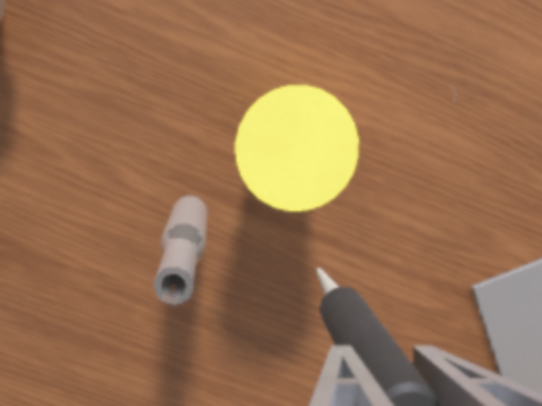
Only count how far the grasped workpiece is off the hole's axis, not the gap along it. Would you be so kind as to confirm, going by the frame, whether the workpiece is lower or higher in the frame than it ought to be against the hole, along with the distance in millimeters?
Higher, 5 mm
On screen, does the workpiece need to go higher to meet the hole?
No
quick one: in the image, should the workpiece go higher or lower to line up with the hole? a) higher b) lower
b
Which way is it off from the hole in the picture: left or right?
Right
